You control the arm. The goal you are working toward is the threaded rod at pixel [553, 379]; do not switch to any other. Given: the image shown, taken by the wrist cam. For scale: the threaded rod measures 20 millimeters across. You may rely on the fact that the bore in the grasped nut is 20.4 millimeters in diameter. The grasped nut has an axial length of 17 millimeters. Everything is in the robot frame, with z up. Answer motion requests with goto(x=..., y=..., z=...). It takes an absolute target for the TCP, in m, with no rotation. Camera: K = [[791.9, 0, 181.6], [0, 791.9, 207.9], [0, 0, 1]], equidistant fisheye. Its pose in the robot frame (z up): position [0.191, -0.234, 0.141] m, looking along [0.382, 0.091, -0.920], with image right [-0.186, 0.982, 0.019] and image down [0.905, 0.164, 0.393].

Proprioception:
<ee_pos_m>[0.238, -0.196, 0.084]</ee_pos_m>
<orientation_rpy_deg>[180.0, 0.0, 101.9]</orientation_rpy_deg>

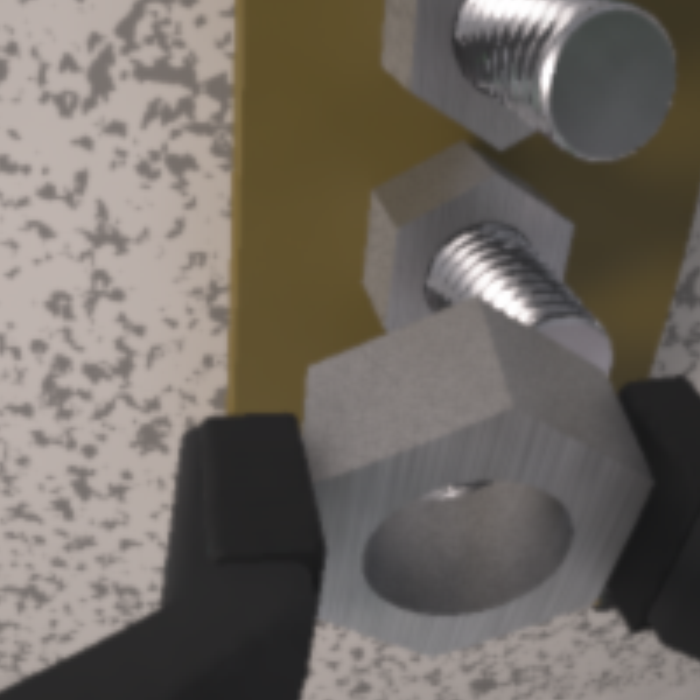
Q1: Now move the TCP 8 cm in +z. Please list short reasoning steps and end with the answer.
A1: Now at [0.238, -0.196, 0.084]
Move by [0.000, 0.000, 0.080]
x: 0.238 + 0.000 = 0.238
y: -0.196 + 0.000 = -0.196
z: 0.084 + 0.080 = 0.164
Final answer: goto(x=0.238, y=-0.196, z=0.164)
